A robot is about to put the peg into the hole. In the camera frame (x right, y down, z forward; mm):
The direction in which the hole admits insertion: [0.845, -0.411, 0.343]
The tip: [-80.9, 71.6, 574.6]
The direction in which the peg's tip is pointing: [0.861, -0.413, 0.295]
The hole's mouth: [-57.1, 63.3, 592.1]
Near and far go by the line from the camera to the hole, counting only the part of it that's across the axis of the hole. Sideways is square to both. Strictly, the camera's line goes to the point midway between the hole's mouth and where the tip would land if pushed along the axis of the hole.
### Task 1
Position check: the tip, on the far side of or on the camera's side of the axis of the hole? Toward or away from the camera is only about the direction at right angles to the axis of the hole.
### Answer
Camera's side

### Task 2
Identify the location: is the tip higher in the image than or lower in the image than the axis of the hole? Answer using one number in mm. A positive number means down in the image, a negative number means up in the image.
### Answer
-2.5

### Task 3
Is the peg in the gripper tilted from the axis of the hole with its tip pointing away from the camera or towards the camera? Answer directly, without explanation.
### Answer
Towards
